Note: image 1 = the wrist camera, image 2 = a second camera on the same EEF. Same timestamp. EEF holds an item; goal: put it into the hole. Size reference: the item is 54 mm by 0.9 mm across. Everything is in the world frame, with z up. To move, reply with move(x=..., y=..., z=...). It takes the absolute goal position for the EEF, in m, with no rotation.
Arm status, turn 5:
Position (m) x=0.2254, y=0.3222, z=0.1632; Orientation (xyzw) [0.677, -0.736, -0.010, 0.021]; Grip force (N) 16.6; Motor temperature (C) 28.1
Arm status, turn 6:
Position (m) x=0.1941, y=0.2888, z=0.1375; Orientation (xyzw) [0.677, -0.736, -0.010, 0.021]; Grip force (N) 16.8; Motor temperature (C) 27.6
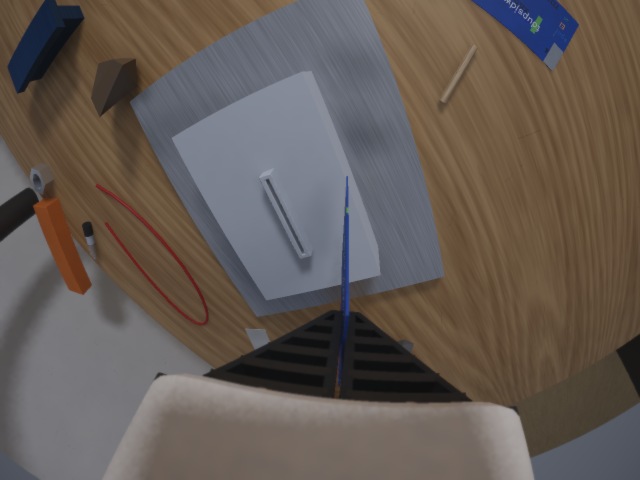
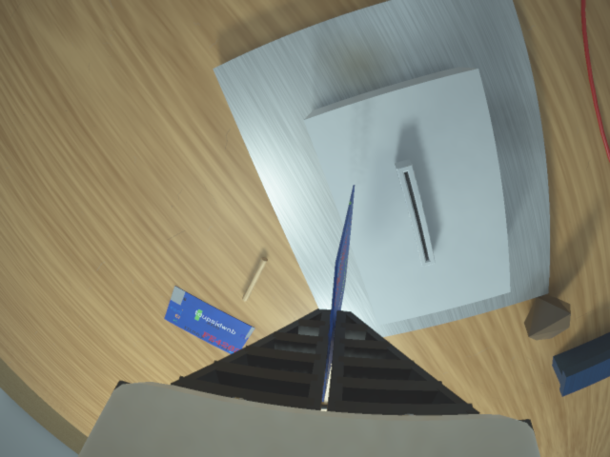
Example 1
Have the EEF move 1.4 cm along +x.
move(x=0.2081, y=0.2888, z=0.1375)
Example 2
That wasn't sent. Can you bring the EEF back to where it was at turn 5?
move(x=0.2254, y=0.3222, z=0.1632)
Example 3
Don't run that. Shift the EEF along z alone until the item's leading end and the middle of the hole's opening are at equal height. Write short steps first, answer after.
Now at x=0.1941, y=0.2888, z=0.1375
Move by x=0.0000, y=0.0000, z=-0.0095
x: 0.1941 + 0.0000 = 0.1941
y: 0.2888 + 0.0000 = 0.2888
z: 0.1375 - 0.0095 = 0.1280
Answer: move(x=0.1941, y=0.2888, z=0.1280)
